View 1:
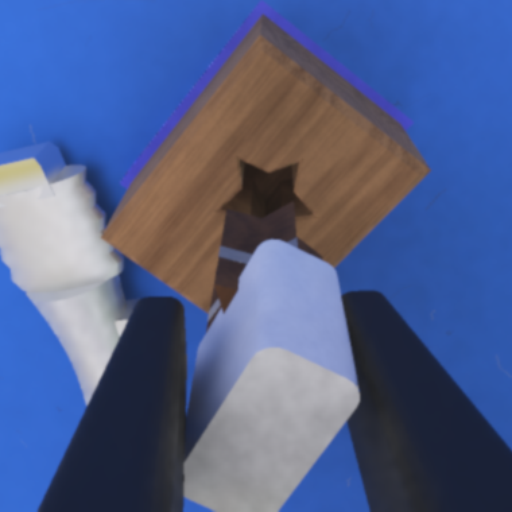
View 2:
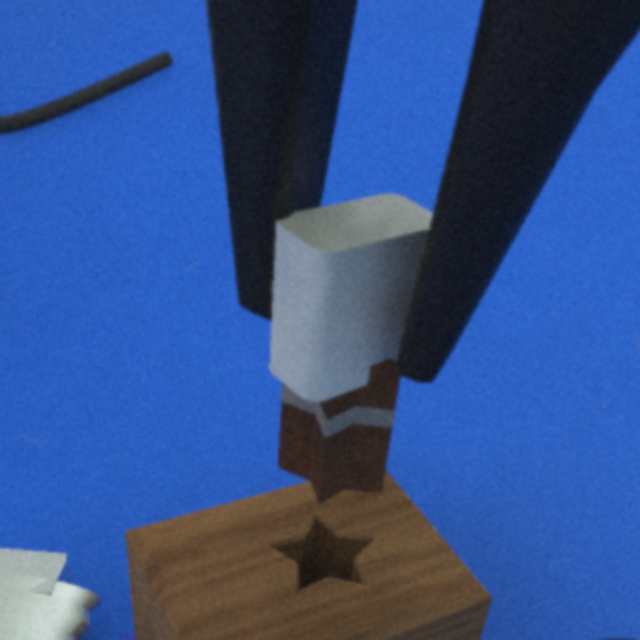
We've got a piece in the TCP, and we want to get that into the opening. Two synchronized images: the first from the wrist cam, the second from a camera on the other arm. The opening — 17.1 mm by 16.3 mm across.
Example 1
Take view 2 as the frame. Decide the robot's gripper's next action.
Turn the piece 11° clockwise, as seen from its tail end. Then slide it straight in.
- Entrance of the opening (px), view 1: (267, 199)
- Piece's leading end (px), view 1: (266, 244)
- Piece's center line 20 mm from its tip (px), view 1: (265, 317)
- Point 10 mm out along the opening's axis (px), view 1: (266, 222)
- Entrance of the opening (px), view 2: (324, 553)
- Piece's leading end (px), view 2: (334, 471)
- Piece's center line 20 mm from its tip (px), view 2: (346, 362)
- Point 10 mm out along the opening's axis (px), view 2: (329, 509)
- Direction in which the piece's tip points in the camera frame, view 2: [-0.15, 0.76, 0.63]
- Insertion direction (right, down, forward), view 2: [-0.15, 0.76, 0.63]
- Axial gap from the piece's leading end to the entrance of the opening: 18.0 mm
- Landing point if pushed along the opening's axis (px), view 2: (325, 553)
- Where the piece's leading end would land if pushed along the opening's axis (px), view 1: (267, 199)
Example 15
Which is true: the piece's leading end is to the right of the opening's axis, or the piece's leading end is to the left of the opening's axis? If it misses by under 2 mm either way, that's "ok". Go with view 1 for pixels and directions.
ok
